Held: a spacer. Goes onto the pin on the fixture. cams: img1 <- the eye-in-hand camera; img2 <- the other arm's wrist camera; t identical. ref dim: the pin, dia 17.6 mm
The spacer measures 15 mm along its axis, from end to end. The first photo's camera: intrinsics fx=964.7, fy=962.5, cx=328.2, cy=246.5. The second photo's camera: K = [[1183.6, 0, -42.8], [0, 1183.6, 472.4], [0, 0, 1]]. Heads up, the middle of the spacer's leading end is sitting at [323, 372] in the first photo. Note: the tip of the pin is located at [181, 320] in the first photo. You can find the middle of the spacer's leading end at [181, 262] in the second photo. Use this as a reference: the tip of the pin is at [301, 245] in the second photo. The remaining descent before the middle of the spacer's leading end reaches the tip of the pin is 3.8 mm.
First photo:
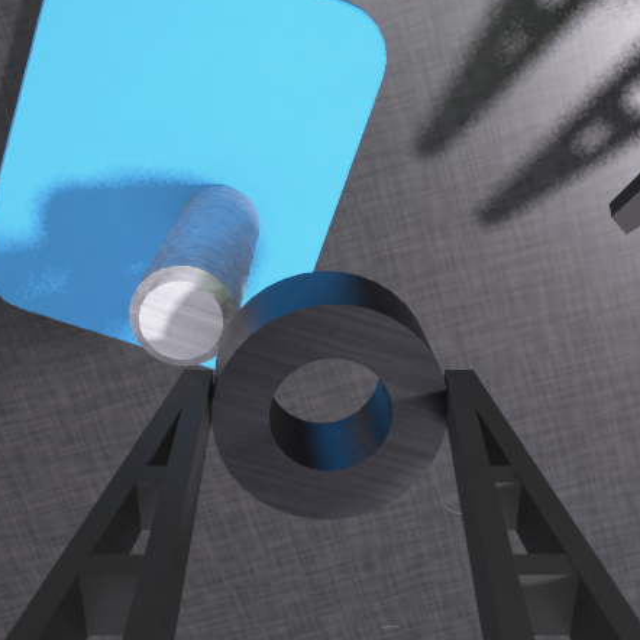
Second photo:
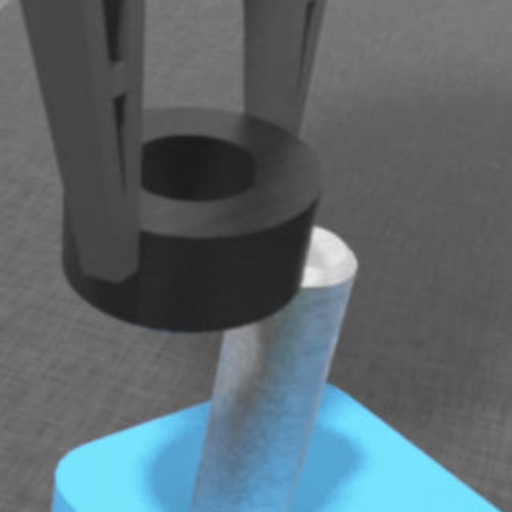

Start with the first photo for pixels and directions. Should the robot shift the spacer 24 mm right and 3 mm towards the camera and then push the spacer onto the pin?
Not yet. That move goes the wrong way. Swing the spacer's rear end 4.5 degrees left, pivoting on its leading end. Move the spacer 24 mm left and 3 mm towards the camera. Then slide it straight on.
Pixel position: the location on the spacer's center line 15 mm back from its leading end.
[331, 415]
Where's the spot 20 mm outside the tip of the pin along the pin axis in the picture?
[160, 371]
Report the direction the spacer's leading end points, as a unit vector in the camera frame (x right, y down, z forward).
[-0.08, -0.29, 0.95]
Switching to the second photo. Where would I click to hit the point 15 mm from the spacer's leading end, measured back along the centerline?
[191, 168]
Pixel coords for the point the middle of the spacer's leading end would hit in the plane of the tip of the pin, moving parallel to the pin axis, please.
[177, 285]
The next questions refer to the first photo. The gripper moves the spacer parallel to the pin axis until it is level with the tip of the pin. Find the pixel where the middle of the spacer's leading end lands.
[323, 362]
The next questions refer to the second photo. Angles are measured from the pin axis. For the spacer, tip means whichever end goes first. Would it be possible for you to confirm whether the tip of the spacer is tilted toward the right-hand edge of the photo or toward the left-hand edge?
It is tilted toward the right-hand edge.
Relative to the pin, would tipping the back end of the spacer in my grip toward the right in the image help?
Yes
